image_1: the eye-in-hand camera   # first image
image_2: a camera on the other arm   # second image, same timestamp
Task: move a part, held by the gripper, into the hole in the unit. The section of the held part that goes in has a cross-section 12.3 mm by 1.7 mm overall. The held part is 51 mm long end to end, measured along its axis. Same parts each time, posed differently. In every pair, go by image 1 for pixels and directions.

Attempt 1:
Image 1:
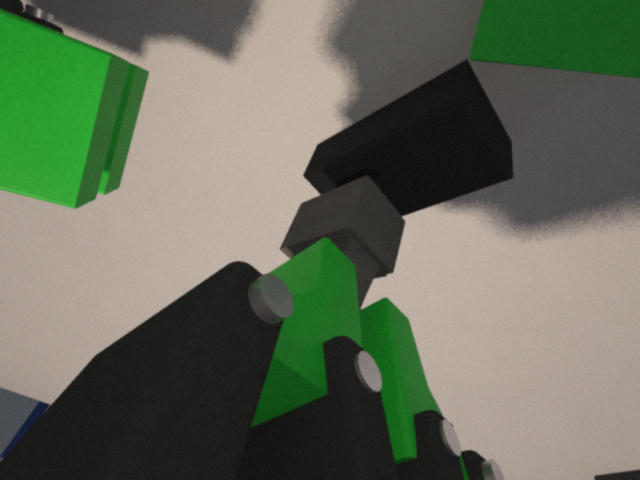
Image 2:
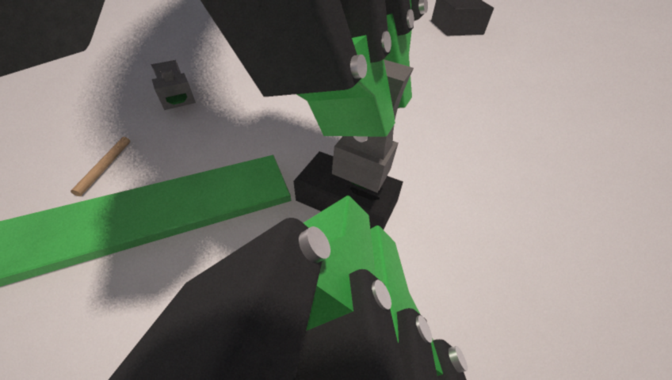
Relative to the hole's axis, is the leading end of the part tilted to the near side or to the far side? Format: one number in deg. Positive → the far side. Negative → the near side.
-2
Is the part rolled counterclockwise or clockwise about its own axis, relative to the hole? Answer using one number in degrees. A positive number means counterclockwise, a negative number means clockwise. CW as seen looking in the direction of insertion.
0
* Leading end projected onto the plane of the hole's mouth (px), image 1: (363, 176)

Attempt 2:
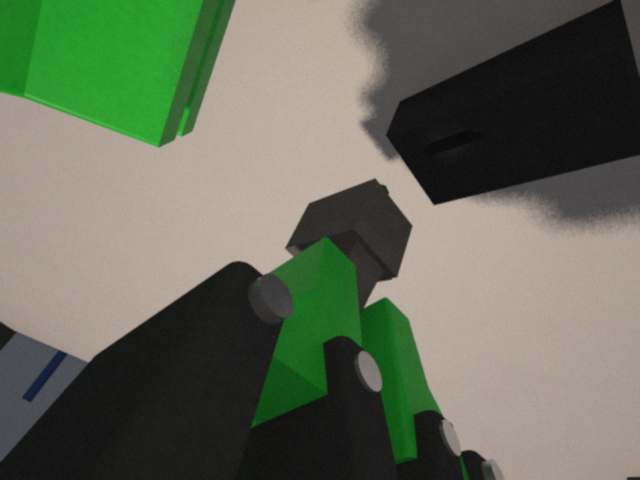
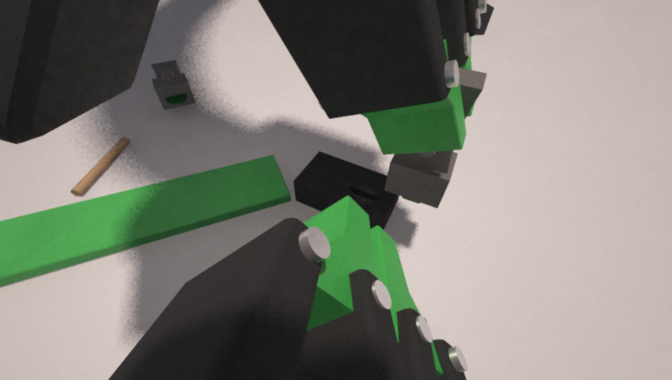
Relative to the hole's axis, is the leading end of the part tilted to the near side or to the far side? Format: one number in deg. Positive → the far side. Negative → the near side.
1
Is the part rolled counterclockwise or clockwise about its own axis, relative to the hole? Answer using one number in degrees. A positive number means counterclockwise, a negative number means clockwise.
2
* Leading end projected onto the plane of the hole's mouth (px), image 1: (376, 169)

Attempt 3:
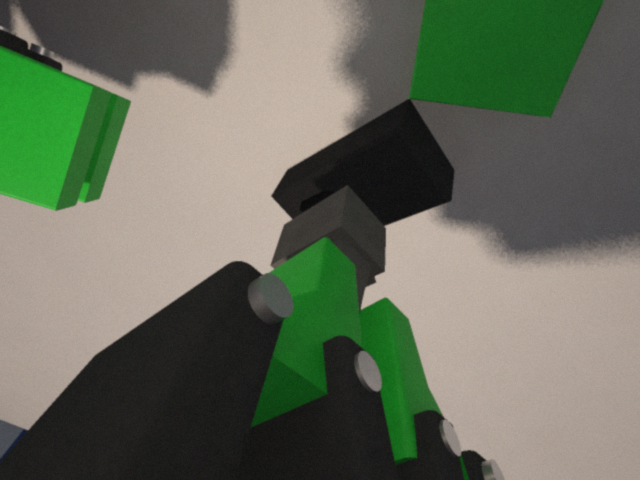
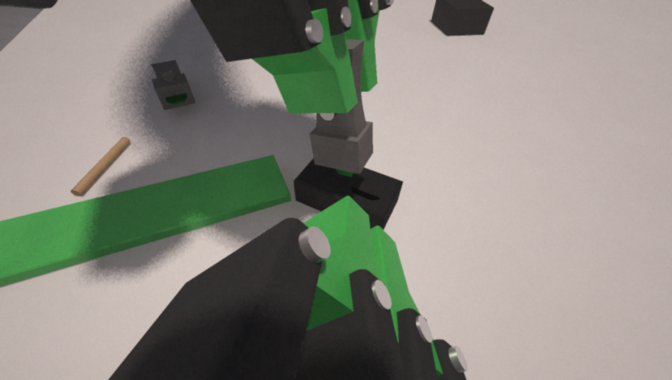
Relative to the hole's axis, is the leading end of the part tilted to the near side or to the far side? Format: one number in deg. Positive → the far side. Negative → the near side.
6
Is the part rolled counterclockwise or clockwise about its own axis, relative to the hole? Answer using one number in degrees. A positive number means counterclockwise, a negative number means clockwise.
2
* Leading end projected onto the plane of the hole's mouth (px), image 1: (344, 189)

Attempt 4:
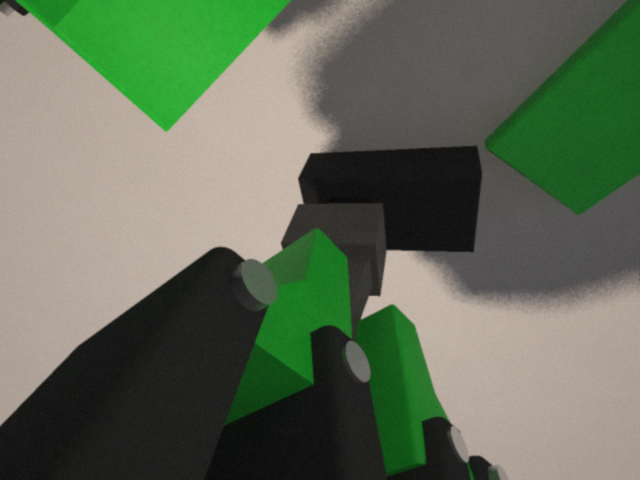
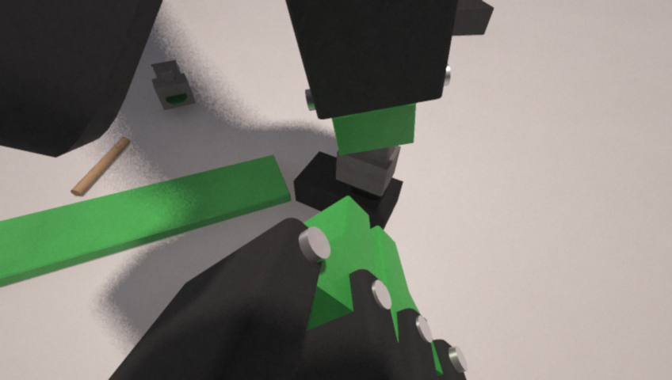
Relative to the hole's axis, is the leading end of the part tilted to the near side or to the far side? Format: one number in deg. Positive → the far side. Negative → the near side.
0
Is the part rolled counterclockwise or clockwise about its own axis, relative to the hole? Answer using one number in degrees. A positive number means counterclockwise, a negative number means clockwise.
0
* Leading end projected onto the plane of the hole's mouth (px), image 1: (350, 203)

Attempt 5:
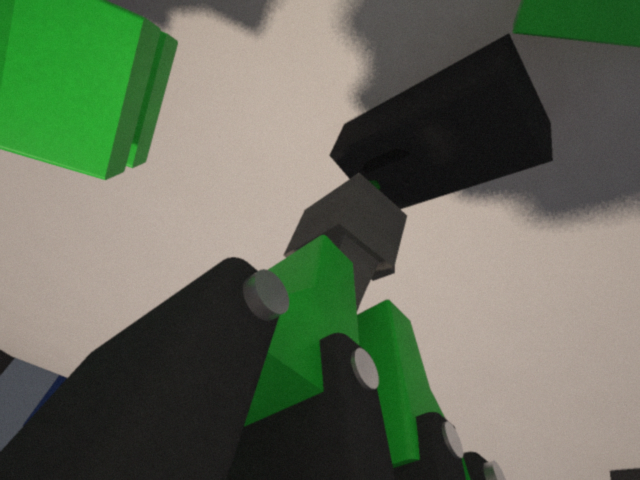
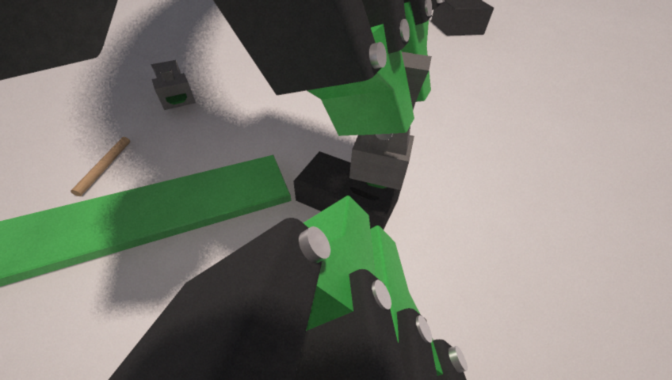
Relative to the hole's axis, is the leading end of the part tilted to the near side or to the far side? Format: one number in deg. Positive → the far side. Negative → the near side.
0
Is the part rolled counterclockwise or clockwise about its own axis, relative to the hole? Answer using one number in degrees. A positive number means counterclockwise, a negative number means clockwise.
10
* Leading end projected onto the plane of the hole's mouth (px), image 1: (369, 167)
